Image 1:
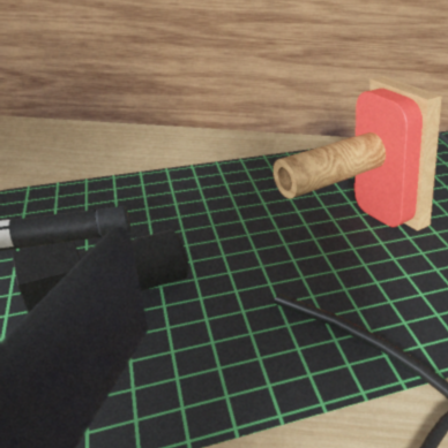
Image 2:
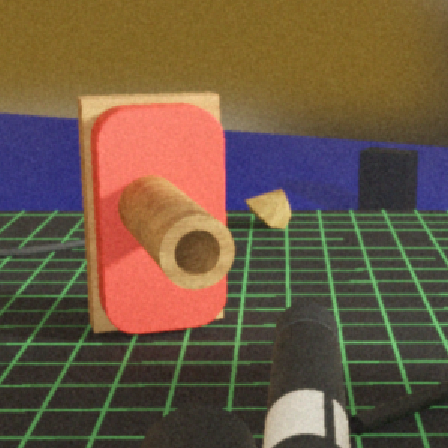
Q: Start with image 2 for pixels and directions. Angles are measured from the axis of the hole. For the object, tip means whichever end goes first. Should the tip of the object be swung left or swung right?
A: It should be swung left.
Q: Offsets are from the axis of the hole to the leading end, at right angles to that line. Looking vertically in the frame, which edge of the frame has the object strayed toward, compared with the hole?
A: The top edge
